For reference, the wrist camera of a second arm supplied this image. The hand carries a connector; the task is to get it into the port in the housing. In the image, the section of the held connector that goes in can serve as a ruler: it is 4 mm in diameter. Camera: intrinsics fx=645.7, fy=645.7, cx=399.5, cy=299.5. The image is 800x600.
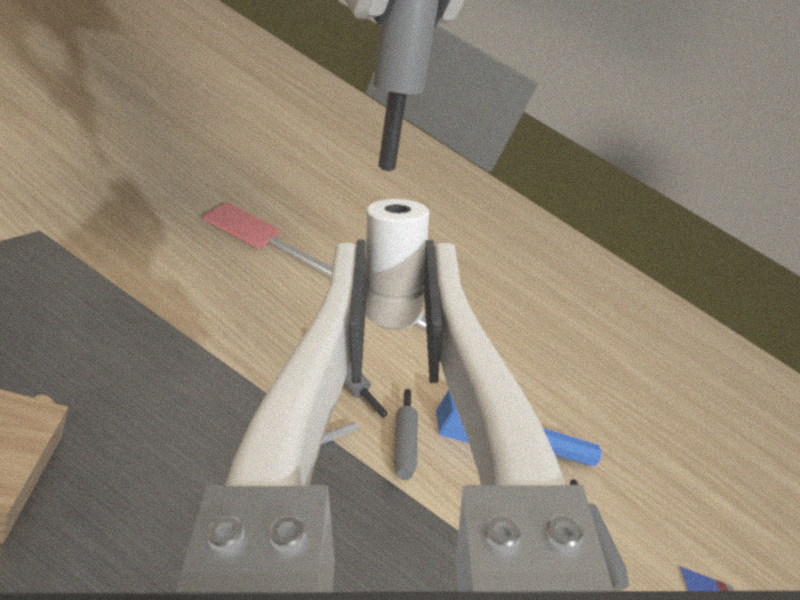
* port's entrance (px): (397, 208)
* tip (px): (386, 169)
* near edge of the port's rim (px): (397, 212)
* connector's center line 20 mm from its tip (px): (399, 77)
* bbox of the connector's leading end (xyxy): [380, 167, 392, 171]
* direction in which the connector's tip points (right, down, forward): [-0.15, 0.86, 0.49]
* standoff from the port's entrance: 9.6 mm
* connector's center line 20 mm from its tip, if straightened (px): (389, 75)
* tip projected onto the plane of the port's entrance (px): (385, 209)

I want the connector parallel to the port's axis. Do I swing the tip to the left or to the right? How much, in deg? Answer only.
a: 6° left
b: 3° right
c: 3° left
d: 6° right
d
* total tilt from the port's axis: 7°
